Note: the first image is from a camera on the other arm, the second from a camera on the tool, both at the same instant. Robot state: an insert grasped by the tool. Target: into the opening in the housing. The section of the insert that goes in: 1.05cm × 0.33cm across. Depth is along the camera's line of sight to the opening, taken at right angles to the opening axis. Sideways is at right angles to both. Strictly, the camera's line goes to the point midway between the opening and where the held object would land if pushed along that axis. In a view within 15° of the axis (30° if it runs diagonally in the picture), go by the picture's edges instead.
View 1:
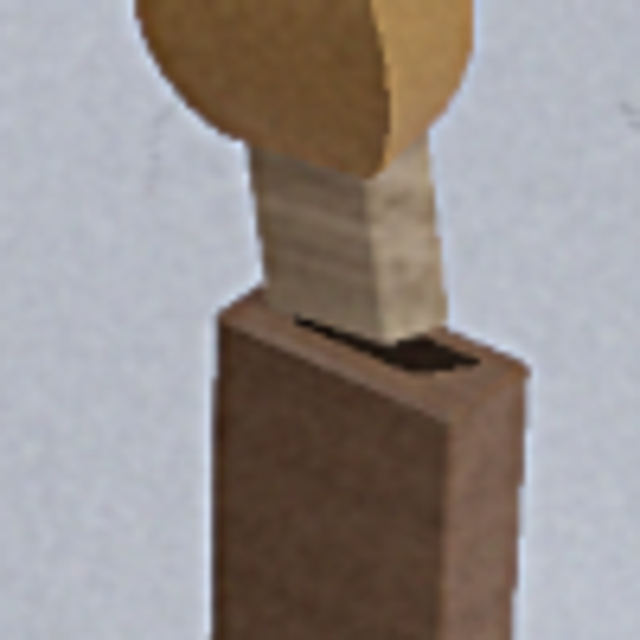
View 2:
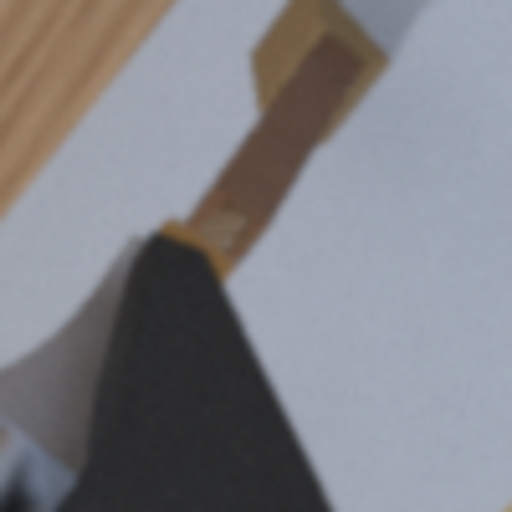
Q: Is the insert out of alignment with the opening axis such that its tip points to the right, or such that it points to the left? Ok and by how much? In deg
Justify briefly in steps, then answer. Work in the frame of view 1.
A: Tip at (344, 311)
10 mm back along its center line: (321, 135)
If it were straight, that would be at (350, 136)
The difference has a component of 29.2 px to the left
At about 21.12 px/mm, that's 29.2 / 21.12 = 1.4 mm
Its back end leans asin(1.4 / 10) = 8° that way, so its tip points to the right
So: right, 8 degrees
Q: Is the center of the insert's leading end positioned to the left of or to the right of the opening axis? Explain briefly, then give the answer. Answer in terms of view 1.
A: Tip at (344, 311), opening at (373, 335)
Gap along the axis ≈ 0.7 mm
Pushed straight in, it lands at (344, 322)
Its miss has a component of 28.9 px to the left
Scale that way ≈ 20.48 px/mm
Offset = 28.9 / 20.48 = 1.4 mm
So: left
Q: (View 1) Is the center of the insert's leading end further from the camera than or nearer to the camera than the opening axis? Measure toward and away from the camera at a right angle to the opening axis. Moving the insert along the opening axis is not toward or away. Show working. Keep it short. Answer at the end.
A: View 1: tip at (344, 311), opening at (373, 335)
View 2: tip at (212, 243), opening at (206, 251)
Let g be the gap along the axis, d the offset away from view 1's camera, and s the offset to the right in view 1
s ≈ -1.4 mm
In view 1 it looks 1.0 mm out along the axis: 0.85 g + 0.53 d = 1.0
In view 2 it looks 0.1 mm across the axis (right is positive): 0.87 d + 0.49 s = 0.1
Solving: g = 0.6 mm, d = 0.9 mm
So: further
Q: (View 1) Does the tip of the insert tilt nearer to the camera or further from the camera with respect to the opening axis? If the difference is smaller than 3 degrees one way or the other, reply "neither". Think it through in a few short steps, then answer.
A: If it were straight, the insert would be seen about 58° from end-on
It's seen about 58° from end-on
Its back end leans 58 - 58 = 0°
So: neither
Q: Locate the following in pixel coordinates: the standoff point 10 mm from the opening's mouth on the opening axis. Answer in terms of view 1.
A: (379, 160)
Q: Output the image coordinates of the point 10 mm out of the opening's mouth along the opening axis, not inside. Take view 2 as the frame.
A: (176, 297)
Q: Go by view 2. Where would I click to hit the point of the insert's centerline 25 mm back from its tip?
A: (127, 335)
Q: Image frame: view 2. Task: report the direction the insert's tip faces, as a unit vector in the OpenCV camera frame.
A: [0.37, -0.33, 0.87]
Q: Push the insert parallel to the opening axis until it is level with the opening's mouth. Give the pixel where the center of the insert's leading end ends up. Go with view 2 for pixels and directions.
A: (214, 241)
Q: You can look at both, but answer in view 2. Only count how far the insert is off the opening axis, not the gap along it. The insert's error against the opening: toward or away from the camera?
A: Toward
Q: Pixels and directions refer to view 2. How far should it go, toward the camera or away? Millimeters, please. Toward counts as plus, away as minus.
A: -1.7 mm
